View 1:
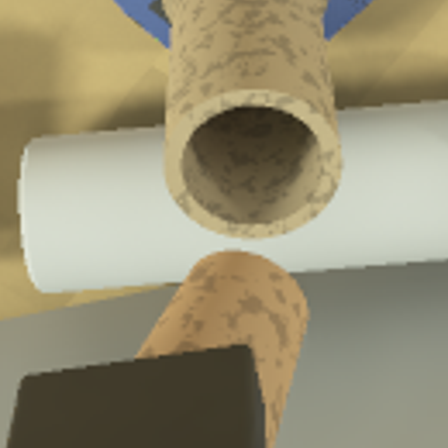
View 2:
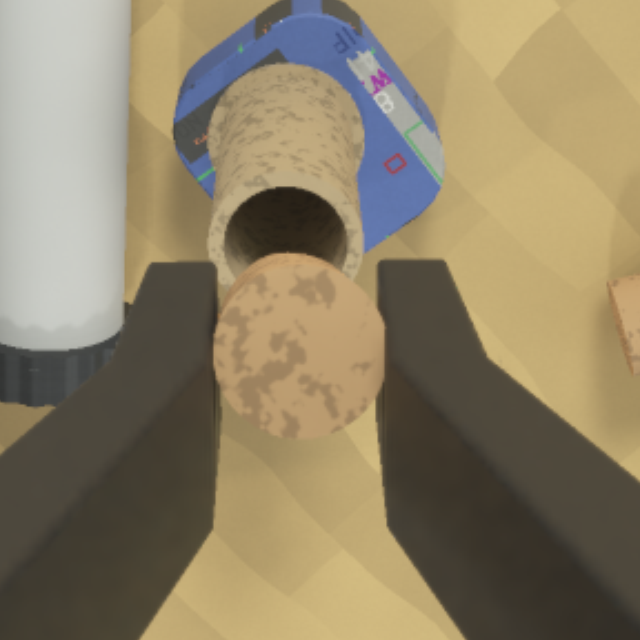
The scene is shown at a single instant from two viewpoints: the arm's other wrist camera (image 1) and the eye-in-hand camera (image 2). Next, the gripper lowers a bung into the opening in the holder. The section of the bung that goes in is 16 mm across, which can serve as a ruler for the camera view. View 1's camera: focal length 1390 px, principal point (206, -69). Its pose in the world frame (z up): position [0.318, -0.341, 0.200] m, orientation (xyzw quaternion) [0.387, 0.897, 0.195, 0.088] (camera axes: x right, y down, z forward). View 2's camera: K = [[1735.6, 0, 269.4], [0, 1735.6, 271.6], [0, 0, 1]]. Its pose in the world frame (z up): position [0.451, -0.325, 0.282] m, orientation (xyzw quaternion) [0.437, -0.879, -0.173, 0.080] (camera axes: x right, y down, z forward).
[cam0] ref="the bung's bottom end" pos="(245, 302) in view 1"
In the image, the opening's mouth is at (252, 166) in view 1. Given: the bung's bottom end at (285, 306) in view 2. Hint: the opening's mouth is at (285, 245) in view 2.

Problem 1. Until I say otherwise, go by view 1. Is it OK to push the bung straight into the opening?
No. Swing the bung's tail end 18° to the right, pivoting on its leading end. Move the bung 1 mm to the right. Then slide it straight in.
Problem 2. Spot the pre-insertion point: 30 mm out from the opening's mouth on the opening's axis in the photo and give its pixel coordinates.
(260, 340)
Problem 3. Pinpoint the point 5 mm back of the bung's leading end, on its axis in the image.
(231, 335)
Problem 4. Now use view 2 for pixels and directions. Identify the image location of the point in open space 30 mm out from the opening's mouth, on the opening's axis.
(285, 335)
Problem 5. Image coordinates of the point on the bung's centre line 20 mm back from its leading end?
(291, 323)
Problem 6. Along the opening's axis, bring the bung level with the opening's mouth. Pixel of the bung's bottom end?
(285, 236)
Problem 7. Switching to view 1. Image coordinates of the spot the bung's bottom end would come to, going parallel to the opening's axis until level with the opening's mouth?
(242, 168)
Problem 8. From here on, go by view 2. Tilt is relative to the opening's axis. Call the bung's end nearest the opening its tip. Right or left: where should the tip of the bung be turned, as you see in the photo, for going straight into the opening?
right
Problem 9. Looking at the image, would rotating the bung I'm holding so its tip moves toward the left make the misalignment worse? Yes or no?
Yes
